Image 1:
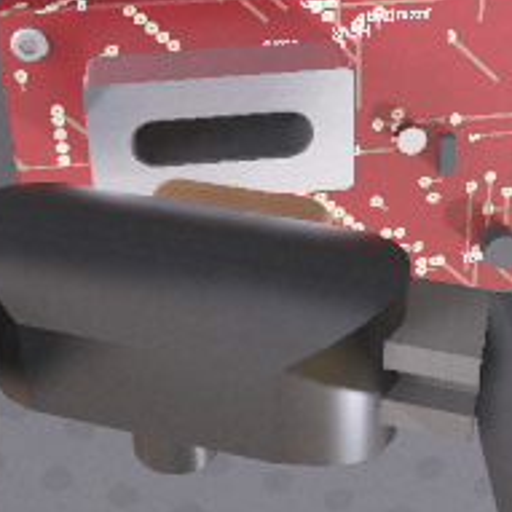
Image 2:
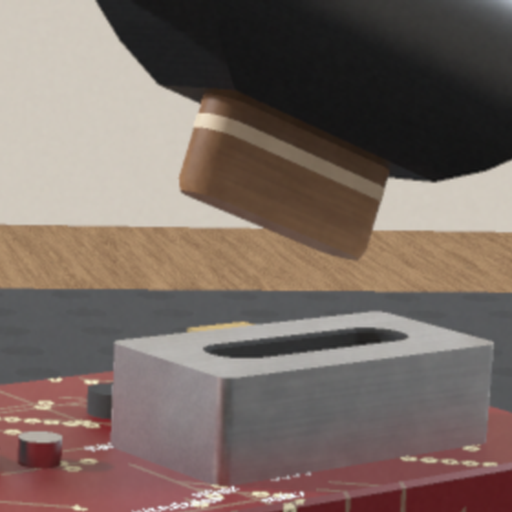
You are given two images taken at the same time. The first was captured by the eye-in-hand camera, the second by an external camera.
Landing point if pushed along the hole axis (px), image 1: (238, 166)
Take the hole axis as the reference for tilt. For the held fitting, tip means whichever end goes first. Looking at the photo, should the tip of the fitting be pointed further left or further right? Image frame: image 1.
It should be pointed further left.
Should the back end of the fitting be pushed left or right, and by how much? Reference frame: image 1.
Right, 21°
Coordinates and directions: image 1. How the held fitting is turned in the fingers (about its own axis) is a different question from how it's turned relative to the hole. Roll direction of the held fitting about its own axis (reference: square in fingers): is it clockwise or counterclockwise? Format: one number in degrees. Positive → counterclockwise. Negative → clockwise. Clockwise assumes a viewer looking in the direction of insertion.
1
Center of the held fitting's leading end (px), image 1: (244, 206)
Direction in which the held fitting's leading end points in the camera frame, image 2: [-0.28, 0.96, -0.05]
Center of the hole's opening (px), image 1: (222, 139)
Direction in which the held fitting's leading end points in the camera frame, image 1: [0.29, -0.51, 0.81]
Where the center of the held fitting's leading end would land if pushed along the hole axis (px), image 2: (265, 336)
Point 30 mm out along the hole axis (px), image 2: (323, 89)
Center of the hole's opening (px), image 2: (308, 342)
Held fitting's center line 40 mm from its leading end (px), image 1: (150, 382)
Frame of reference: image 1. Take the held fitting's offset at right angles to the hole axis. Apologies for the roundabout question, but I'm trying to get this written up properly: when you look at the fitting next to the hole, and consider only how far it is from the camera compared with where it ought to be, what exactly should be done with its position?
Move it closer to the camera
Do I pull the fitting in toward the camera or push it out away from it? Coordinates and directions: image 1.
Pull it in toward the camera, 5.3 mm.
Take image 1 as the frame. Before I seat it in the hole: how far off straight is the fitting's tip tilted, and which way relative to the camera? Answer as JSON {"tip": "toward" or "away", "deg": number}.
{"tip": "toward", "deg": 2}
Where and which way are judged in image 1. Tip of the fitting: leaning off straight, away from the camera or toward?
Toward
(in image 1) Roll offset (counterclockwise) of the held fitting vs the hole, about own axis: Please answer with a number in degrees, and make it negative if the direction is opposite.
-2
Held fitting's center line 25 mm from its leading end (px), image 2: (331, 26)
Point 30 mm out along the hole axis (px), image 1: (234, 235)
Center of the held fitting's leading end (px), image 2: (271, 226)
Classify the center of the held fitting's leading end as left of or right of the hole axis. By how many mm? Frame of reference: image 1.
Right, 2.0 mm
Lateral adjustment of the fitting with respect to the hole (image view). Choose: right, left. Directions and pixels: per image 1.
Left
